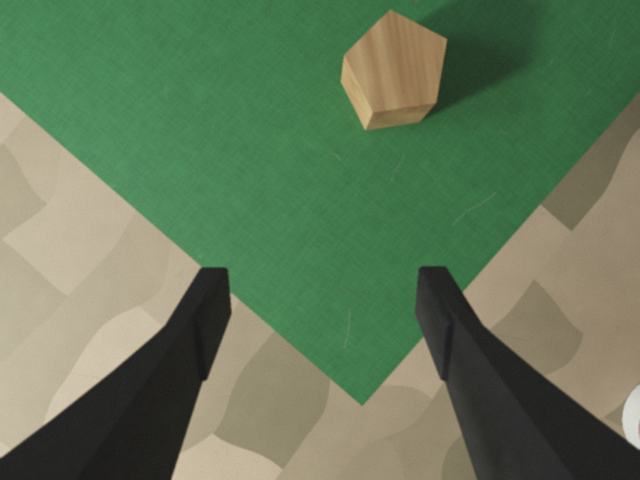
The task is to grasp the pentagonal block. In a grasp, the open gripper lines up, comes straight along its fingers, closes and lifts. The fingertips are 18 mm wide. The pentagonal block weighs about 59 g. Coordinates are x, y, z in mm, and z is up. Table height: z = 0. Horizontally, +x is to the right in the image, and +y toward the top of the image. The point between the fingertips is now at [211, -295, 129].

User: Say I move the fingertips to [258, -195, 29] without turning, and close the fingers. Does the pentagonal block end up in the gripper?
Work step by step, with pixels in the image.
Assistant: Open fingertips: [343, 102] and [460, 101]
Their height above the table: 29 mm
Way in: clear.
The fingers overlap it by 18 mm from their tips.
Width at the pads: 46 mm
Once gripped, the pads press on it about 20° from head-on.
Weight: about 59 g
Center of mass: [391, 77]
The pads can hold that.
Answer: Yes
